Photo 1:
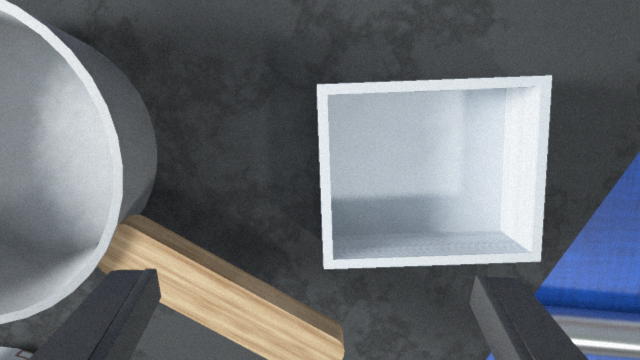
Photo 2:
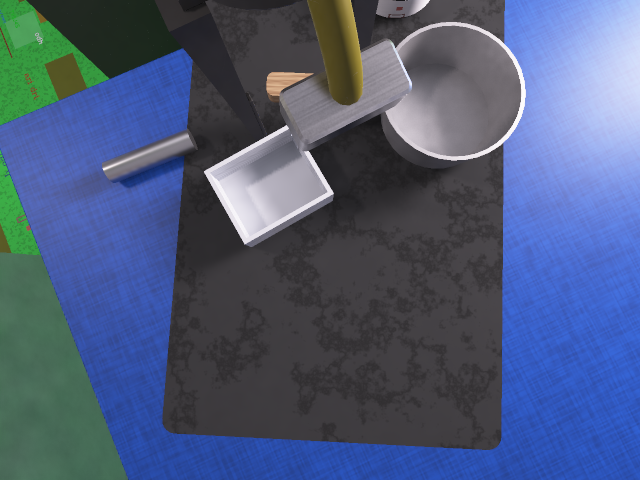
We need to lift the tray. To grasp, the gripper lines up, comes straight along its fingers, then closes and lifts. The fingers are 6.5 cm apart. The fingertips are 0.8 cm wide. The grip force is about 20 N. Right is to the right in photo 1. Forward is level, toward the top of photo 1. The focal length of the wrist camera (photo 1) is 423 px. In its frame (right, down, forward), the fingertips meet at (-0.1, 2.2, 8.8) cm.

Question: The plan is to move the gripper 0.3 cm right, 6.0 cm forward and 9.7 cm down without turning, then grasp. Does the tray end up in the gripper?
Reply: No.

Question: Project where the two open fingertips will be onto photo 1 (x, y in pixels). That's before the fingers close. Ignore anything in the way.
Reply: (245, 42) and (405, 46)
